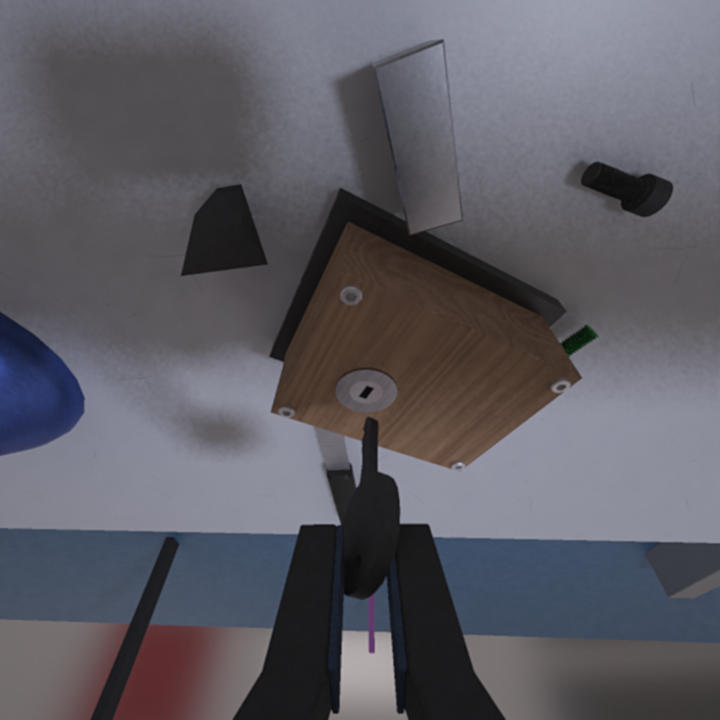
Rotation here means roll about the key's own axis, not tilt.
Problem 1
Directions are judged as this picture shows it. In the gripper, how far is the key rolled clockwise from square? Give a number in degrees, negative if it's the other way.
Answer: 26

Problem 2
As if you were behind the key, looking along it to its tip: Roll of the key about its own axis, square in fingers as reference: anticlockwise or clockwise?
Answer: Clockwise
